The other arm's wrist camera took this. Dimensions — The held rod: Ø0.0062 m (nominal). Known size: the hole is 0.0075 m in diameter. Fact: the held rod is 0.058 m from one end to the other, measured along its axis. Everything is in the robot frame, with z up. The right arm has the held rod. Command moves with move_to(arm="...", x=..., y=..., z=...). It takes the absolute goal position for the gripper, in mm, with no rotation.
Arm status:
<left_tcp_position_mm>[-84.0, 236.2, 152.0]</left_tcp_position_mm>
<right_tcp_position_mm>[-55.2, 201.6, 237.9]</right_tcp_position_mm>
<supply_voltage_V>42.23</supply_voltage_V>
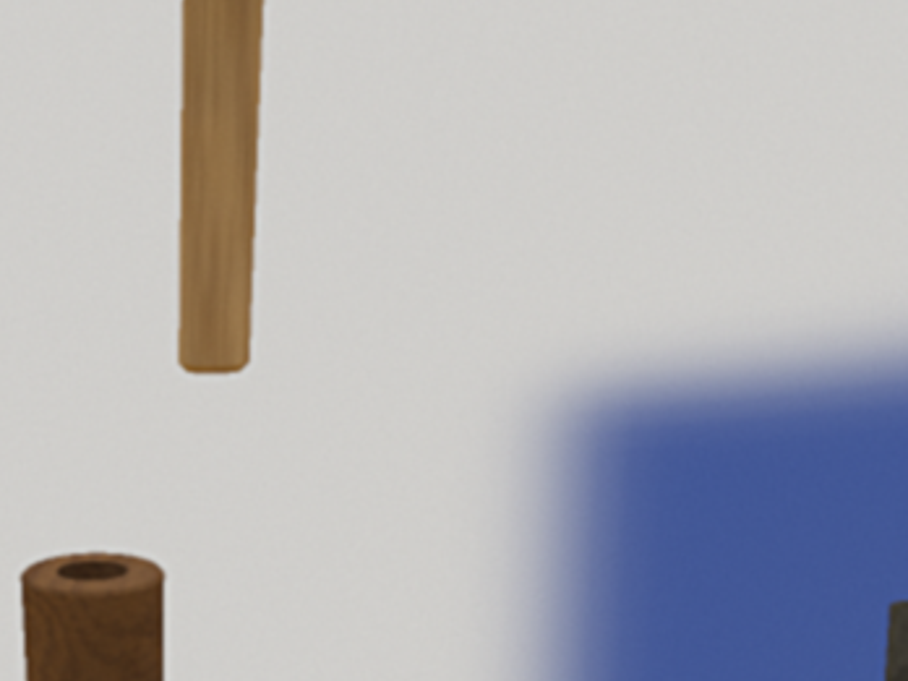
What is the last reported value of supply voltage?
42.23 V
